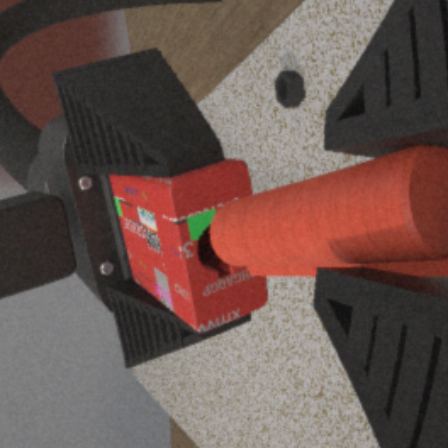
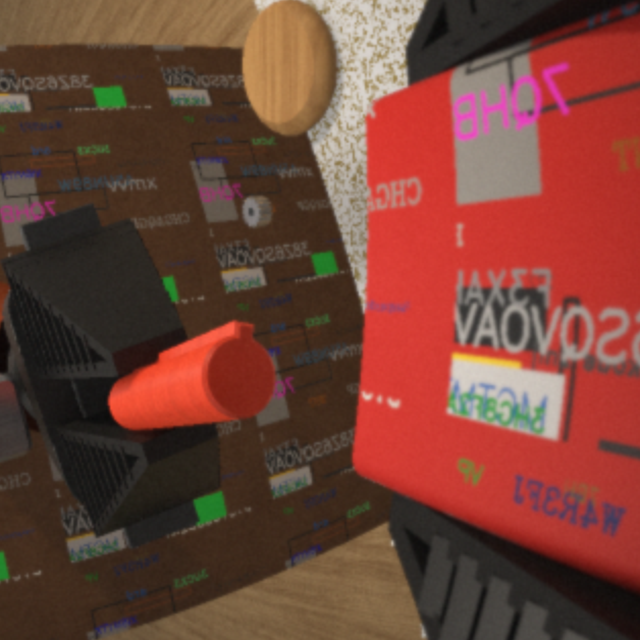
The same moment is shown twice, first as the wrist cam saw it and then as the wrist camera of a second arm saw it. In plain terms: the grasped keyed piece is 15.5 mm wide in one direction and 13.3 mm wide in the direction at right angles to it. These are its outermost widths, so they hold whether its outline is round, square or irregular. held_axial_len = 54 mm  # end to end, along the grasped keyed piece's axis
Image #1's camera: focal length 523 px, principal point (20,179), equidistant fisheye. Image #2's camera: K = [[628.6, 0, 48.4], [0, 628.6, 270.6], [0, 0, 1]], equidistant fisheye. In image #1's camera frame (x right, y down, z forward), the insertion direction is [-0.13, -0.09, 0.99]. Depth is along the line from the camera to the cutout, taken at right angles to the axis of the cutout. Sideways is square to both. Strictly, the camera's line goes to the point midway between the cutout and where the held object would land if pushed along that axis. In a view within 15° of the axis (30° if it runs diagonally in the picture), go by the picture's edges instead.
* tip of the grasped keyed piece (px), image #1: (238,233)
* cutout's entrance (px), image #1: (220,245)
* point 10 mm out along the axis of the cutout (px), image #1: (239,254)
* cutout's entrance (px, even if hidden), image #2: (433,298)
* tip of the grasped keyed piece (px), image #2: (241,376)
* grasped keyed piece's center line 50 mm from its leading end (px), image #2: (141,400)
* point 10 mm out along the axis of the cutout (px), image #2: (382,296)
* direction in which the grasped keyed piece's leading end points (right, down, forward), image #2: [0.18, -0.27, -0.95]
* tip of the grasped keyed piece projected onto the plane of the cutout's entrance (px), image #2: (361,413)
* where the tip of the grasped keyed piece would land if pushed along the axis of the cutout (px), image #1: (176,210)
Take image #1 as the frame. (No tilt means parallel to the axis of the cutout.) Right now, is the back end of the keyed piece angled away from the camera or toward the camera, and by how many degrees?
Toward the camera, 9 degrees
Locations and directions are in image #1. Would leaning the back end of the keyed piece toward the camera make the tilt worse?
Yes
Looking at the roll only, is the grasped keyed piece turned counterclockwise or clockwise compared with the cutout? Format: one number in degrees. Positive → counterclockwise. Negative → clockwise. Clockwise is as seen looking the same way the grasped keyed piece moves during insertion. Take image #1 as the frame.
9
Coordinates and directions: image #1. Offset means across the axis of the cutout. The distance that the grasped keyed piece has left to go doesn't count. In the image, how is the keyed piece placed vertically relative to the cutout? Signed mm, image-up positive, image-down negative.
+4.2 mm
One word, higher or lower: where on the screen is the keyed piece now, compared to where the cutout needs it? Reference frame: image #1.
higher
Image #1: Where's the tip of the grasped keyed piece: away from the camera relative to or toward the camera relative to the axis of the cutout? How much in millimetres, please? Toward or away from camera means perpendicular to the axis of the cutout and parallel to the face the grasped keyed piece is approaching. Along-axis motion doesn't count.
toward, 16.4 mm
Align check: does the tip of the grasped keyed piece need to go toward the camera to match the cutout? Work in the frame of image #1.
no
